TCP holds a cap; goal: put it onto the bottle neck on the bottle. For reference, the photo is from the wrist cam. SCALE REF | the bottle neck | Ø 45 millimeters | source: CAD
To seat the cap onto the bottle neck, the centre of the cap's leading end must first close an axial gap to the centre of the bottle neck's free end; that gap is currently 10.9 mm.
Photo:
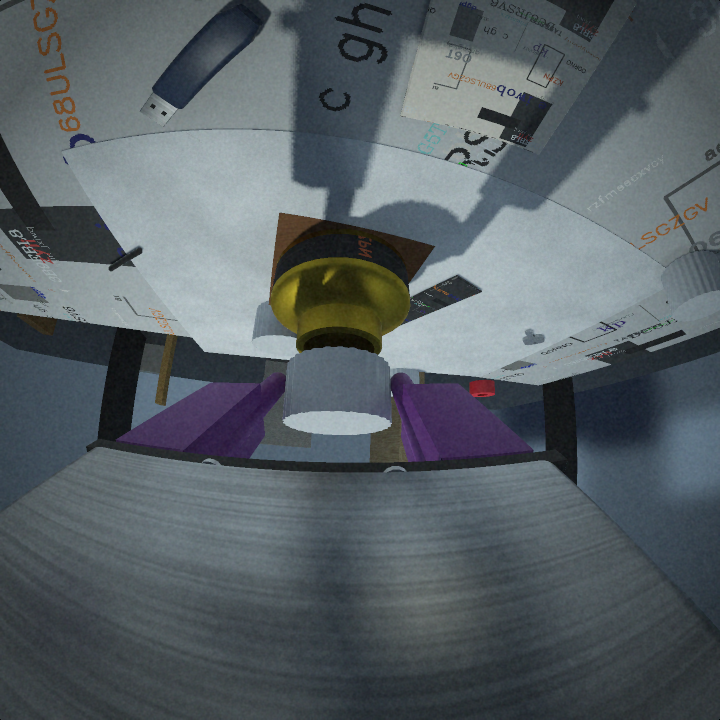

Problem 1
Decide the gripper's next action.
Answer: It's lined up and straight, so push it straight on.
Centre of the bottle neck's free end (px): (338, 350)
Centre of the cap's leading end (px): (338, 369)
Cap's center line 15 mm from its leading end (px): (337, 397)
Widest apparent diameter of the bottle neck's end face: 83 px
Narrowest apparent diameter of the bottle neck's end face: 37 px
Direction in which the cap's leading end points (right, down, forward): [0.00, -0.91, 0.41]
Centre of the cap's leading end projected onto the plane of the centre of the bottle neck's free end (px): (339, 350)
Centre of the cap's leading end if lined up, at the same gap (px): (338, 369)
